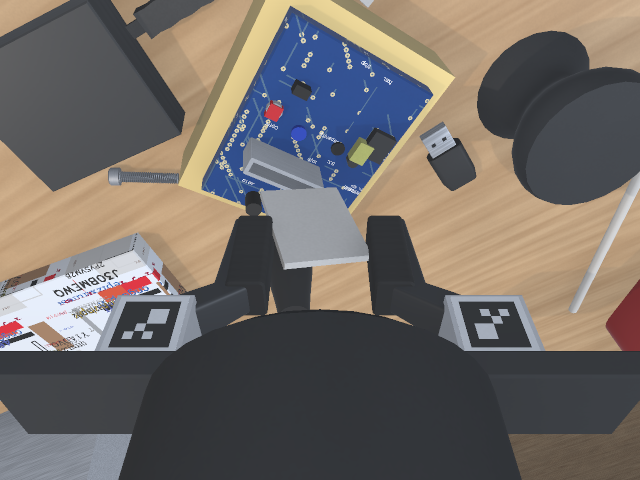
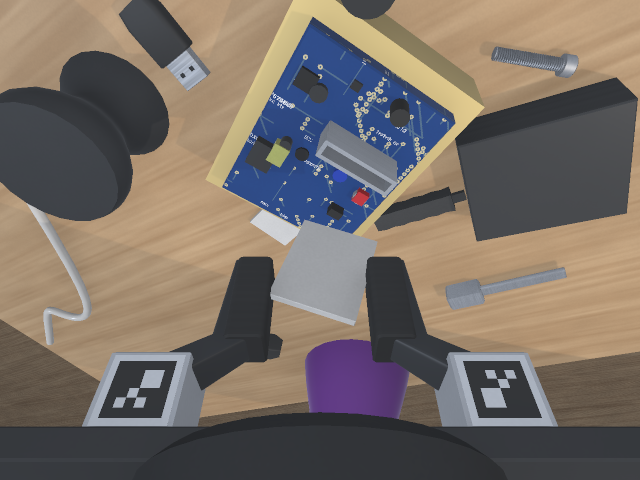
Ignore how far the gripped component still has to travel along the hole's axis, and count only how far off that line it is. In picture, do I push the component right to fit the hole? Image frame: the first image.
No
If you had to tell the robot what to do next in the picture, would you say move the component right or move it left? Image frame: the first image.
I'd say move it left.
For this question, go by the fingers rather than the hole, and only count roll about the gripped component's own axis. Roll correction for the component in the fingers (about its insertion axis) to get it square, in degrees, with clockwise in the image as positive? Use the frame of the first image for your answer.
-8.2°
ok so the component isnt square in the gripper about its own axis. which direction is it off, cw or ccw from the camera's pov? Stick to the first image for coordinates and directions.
cw
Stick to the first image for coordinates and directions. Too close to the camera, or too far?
Too close.
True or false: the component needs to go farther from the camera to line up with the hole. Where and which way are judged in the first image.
True
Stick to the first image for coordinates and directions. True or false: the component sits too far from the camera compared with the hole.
False
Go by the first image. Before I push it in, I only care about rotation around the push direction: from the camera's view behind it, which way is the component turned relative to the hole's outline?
Counterclockwise
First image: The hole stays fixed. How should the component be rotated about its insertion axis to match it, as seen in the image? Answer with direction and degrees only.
clockwise 22.7 degrees
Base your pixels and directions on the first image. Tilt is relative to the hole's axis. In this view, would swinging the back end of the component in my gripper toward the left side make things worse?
No
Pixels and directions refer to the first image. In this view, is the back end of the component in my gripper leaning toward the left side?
No
